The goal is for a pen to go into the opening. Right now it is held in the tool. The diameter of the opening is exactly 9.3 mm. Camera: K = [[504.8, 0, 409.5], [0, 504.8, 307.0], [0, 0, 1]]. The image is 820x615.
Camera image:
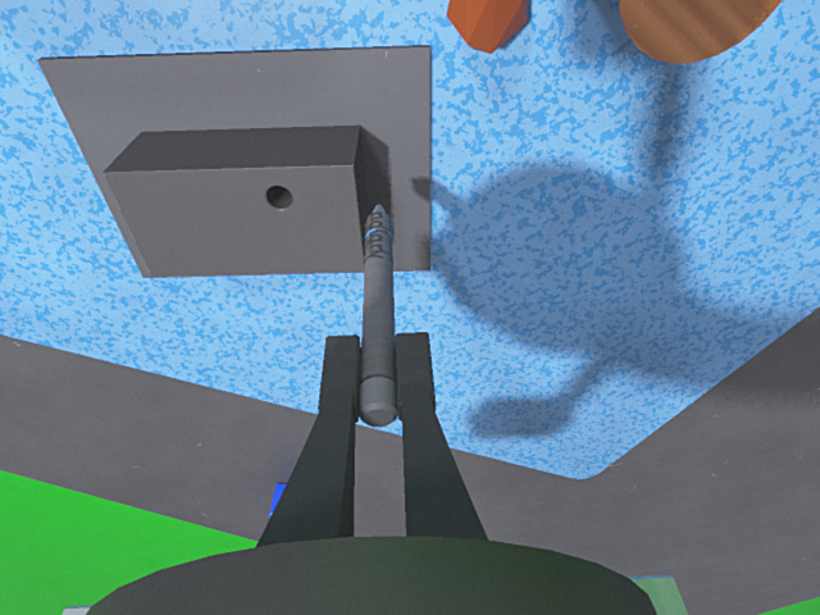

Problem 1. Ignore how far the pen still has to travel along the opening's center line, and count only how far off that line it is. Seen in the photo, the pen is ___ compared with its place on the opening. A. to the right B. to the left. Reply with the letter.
A
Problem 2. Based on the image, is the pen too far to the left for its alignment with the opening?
No
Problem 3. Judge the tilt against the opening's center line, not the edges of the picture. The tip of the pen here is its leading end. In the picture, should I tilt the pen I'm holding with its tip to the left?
No
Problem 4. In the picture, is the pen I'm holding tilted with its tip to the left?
Yes
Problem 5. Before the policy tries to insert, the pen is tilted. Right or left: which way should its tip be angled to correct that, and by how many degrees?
Right, 2.1 degrees
